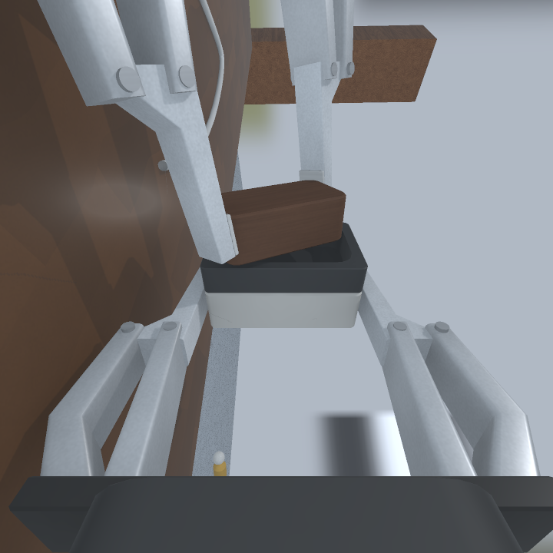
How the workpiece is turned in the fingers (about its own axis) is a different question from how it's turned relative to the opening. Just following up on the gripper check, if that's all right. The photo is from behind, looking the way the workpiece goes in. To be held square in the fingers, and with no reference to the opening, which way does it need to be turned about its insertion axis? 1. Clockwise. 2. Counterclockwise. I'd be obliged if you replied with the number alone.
2
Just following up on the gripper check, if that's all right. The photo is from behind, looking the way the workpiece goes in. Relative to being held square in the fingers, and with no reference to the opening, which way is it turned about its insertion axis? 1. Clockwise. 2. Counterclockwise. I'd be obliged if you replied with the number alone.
1
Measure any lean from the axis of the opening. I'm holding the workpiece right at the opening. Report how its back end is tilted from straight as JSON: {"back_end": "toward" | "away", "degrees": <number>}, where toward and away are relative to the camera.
{"back_end": "away", "degrees": 3}
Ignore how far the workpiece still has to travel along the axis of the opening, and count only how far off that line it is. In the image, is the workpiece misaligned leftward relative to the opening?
Yes
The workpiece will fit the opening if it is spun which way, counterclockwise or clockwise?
clockwise
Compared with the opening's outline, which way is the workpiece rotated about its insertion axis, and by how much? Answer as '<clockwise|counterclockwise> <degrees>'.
counterclockwise 26
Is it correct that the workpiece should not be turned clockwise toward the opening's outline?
No
